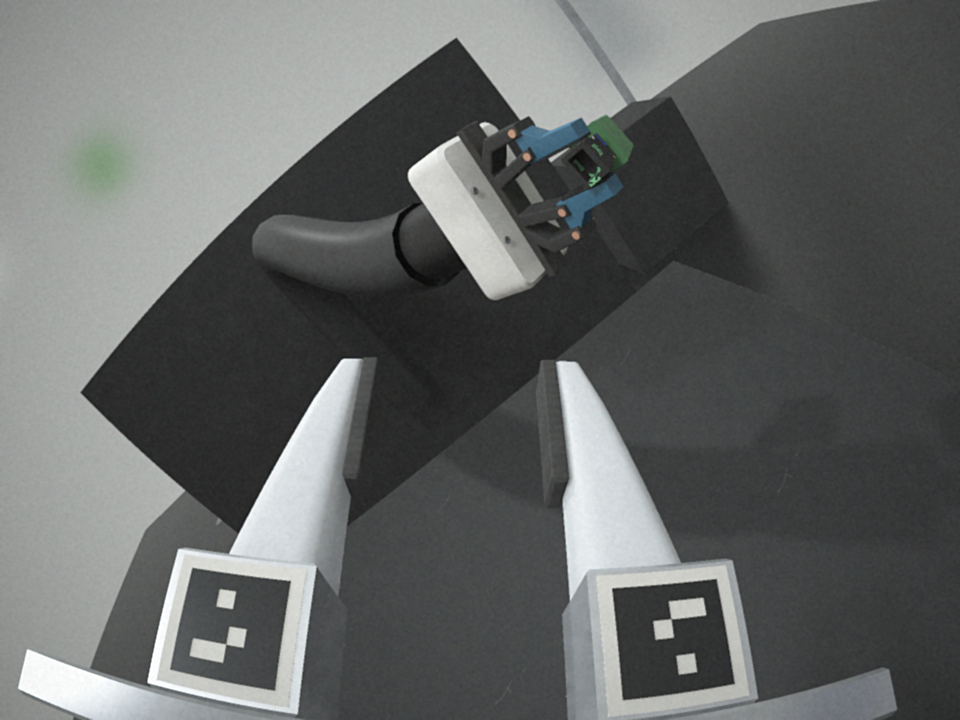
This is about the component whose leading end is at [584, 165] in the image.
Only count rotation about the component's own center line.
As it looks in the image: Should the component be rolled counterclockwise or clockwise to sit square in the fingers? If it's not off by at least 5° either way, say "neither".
Clockwise
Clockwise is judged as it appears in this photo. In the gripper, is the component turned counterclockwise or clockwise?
Counterclockwise
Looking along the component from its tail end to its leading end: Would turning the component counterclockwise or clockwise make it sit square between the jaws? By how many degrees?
11° counterclockwise
